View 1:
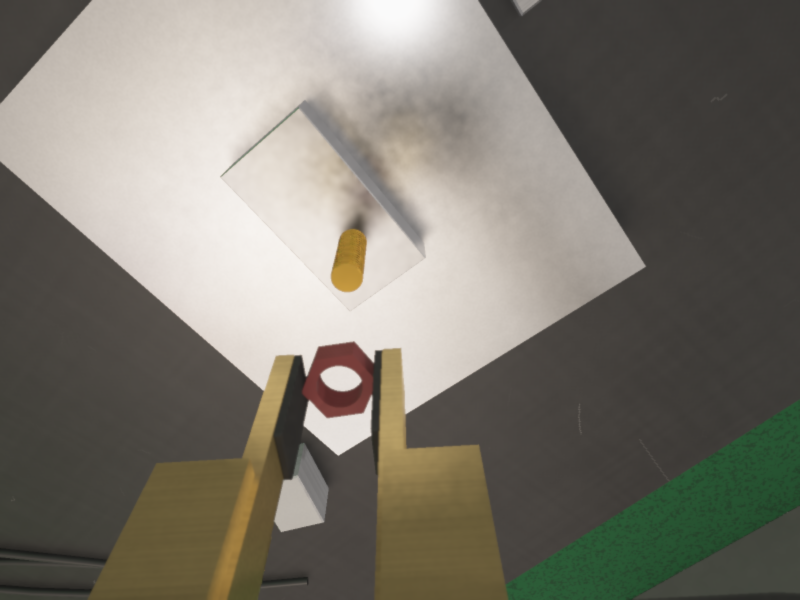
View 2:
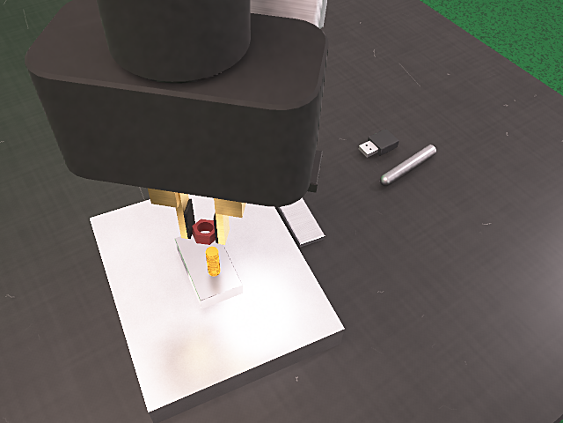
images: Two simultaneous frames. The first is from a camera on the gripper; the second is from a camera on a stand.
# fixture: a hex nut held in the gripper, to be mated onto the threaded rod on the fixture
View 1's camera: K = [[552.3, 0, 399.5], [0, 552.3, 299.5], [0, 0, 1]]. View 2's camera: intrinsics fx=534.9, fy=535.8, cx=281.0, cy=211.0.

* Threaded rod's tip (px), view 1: x=346, y=278
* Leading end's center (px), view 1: x=342, y=371
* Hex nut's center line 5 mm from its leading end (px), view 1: x=340, y=382
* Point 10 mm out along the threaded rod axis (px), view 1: x=343, y=299
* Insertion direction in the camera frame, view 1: [-0.01, -0.48, 0.87]
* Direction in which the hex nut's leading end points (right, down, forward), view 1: [-0.02, -0.33, 0.94]
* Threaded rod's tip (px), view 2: x=211, y=251
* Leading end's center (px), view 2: x=205, y=236
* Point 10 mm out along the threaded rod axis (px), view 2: x=210, y=241
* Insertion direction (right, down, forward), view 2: [-0.03, 0.62, 0.78]
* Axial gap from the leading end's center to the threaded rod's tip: 26 mm
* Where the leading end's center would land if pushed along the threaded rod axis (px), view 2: x=208, y=262
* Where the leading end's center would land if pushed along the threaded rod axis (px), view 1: x=350, y=307

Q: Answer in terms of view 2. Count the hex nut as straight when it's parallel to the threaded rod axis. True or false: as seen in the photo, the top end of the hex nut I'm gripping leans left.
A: False

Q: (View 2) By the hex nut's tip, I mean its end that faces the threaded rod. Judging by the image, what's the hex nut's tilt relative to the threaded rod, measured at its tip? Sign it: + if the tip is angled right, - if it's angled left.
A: -5°

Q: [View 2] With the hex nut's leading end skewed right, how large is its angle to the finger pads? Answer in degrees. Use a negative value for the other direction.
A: -1

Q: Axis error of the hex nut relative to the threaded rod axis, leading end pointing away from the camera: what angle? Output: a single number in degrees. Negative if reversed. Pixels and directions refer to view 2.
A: -9

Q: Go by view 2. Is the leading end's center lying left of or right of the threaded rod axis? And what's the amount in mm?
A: 3 mm left

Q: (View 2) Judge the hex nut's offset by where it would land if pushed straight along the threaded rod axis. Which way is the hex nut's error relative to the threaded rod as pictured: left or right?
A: Left

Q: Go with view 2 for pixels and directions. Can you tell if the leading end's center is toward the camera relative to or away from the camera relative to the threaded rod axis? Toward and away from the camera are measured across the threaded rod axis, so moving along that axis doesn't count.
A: Toward
